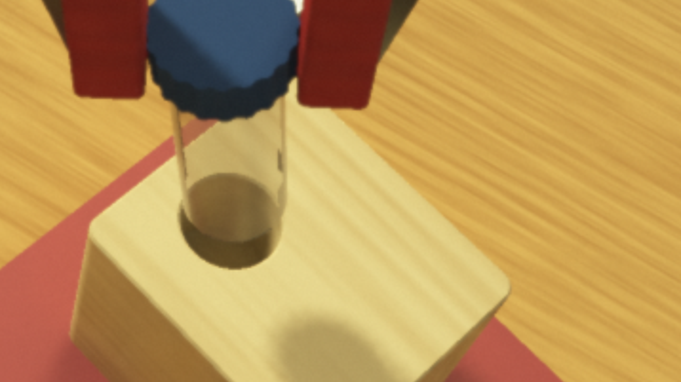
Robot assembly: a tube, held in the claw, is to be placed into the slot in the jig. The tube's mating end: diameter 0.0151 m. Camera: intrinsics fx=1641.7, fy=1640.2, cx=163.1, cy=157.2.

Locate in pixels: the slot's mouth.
(231, 221)
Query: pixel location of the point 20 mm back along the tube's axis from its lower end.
(229, 125)
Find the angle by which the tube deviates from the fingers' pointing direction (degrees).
6.2
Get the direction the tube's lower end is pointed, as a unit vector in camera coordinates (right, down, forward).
[0.08, 0.51, 0.86]
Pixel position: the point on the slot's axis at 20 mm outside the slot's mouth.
(253, 160)
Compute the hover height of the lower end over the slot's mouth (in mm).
21
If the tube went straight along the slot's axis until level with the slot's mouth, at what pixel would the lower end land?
(213, 259)
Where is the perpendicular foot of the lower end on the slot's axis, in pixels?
(254, 158)
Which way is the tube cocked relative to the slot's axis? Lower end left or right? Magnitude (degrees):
11.3° right
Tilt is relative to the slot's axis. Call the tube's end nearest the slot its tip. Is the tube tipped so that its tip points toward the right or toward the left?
Its tip points toward the right.
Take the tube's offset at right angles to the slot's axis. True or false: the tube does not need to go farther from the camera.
False
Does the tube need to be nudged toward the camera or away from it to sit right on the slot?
Away from it
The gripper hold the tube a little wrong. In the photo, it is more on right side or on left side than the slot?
Left side
